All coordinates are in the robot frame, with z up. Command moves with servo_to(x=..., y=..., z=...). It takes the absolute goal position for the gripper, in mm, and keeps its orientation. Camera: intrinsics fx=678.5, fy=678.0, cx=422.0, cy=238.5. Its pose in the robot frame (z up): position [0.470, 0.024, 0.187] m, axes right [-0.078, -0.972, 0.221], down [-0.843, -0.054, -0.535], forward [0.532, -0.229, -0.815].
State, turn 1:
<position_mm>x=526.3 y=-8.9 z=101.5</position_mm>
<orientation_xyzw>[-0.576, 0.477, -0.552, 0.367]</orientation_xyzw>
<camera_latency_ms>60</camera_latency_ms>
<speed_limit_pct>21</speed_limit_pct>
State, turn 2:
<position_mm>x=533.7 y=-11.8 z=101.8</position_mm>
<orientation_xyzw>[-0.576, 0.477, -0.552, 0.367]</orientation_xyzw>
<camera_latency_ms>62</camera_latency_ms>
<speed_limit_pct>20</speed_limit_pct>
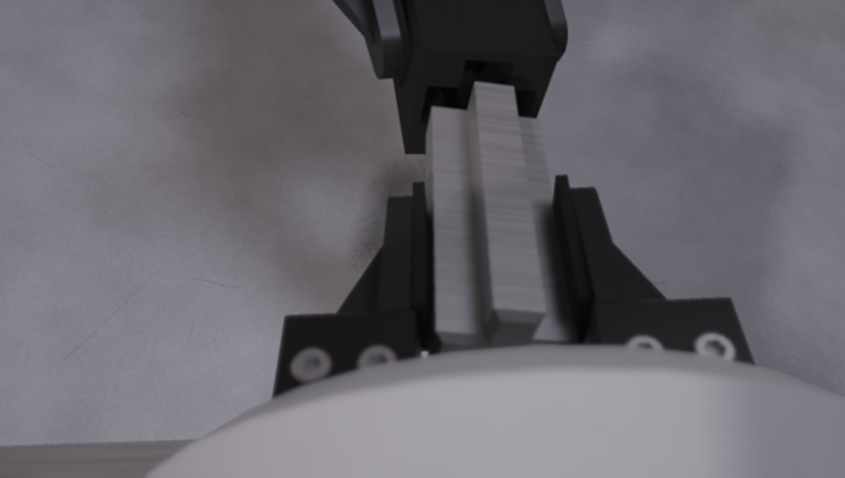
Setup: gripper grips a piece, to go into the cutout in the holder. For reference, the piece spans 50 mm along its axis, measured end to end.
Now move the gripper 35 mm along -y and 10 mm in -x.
servo_to(x=523.7, y=-46.8, z=101.8)

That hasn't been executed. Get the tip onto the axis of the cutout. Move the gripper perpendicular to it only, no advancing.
servo_to(x=533.1, y=-14.5, z=97.0)

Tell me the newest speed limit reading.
20%

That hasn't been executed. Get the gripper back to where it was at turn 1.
servo_to(x=526.3, y=-8.9, z=101.5)
